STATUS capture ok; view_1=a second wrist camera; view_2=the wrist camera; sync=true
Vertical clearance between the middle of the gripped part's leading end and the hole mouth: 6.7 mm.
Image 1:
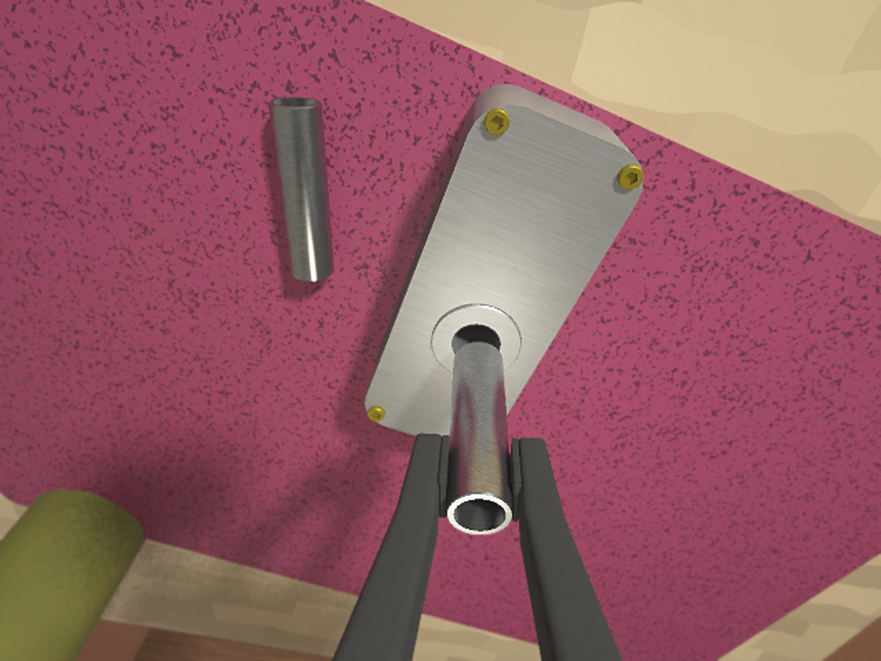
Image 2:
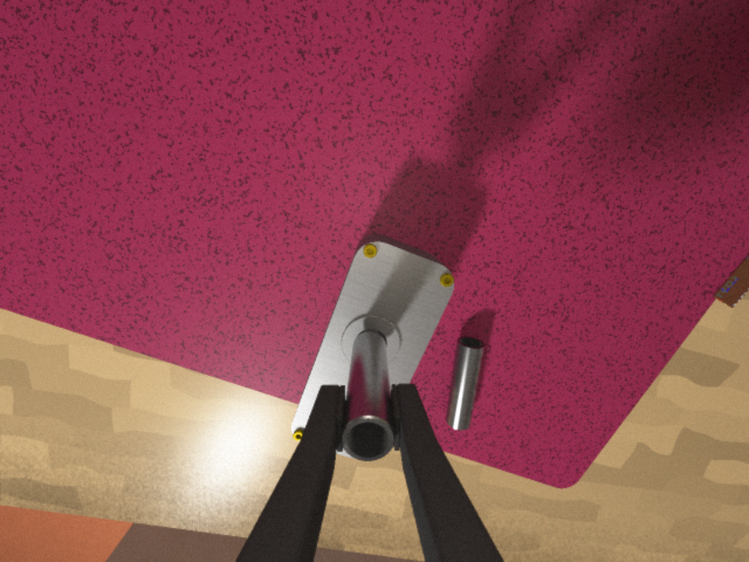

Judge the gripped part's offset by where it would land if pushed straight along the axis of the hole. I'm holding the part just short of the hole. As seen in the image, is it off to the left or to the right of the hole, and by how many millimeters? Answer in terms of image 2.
To the left, 1 mm
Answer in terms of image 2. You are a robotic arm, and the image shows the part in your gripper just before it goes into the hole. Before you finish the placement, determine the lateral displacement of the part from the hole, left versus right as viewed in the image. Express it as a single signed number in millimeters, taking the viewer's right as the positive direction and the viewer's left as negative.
-1 mm
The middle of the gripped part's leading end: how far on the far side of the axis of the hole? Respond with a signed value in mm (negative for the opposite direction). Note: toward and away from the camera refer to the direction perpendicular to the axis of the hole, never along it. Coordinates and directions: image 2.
-2
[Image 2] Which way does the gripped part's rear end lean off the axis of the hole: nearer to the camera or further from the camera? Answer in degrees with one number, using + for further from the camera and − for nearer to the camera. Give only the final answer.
-1
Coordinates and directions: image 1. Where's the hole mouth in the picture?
(476, 344)
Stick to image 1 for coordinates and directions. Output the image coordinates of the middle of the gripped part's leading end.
(478, 361)
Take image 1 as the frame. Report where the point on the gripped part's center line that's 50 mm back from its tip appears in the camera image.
(479, 497)
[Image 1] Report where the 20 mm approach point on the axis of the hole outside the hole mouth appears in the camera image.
(475, 384)
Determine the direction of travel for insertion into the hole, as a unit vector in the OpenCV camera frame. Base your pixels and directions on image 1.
[0.06, -0.55, 0.83]
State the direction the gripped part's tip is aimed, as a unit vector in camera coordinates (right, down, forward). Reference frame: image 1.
[0.05, -0.57, 0.82]
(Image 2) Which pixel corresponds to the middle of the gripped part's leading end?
(369, 347)
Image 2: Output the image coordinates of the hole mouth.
(370, 343)
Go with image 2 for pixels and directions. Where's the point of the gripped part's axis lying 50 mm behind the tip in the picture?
(368, 427)
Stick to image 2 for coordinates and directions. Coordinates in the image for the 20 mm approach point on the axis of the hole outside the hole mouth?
(371, 366)
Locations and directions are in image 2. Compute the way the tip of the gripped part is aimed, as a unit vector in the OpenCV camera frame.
[-0.01, -0.25, 0.97]
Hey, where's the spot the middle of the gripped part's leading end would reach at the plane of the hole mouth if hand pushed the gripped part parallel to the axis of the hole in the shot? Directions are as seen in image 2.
(369, 340)
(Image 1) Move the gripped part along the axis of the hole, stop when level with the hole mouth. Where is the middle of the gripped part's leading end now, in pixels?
(478, 349)
